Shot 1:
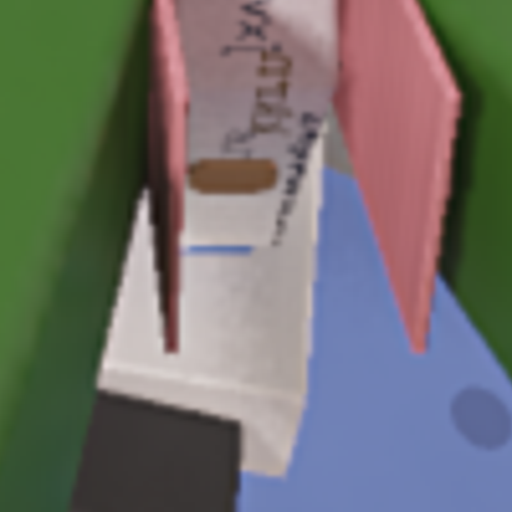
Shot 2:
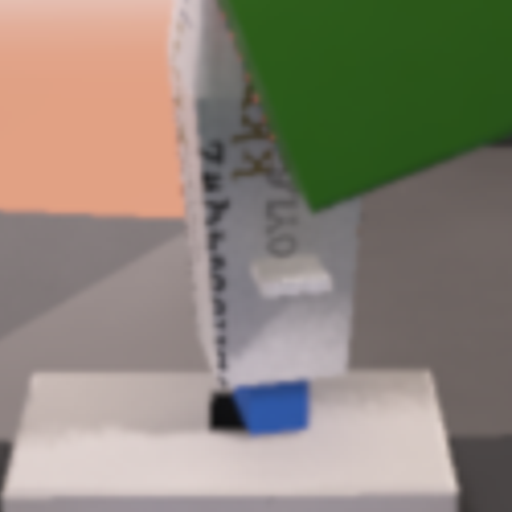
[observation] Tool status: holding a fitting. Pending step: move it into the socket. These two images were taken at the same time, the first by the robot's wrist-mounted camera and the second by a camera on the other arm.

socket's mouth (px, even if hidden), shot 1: [229, 212]
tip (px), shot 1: [208, 230]
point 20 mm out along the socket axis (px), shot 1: [251, 84]
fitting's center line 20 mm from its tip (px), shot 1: [226, 99]
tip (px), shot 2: [270, 413]
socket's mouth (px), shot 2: [240, 410]
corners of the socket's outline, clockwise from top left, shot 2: [210, 390], [271, 390], [272, 431], [208, 431]
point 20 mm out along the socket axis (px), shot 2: [238, 191]
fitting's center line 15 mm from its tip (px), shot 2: [268, 251]
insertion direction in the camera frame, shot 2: [0.01, 0.88, 0.47]
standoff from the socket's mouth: 1 mm
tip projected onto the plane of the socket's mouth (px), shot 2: [270, 419]
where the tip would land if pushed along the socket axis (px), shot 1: [208, 233]

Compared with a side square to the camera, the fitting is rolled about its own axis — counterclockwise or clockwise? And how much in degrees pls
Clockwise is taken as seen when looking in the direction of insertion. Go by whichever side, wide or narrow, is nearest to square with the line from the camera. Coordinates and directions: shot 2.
11° counterclockwise

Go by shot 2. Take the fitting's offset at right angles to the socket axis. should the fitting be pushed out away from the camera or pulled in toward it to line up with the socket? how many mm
pushed out away from the camera, 2 mm

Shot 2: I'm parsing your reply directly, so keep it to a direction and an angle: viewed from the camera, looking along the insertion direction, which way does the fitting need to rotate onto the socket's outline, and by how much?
clockwise 11°

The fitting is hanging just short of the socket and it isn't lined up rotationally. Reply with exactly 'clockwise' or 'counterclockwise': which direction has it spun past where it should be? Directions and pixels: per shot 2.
counterclockwise

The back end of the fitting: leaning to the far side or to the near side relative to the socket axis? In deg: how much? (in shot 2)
1° to the near side

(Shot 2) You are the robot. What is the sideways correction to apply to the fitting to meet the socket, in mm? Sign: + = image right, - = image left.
-3 mm

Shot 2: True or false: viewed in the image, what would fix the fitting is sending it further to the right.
False
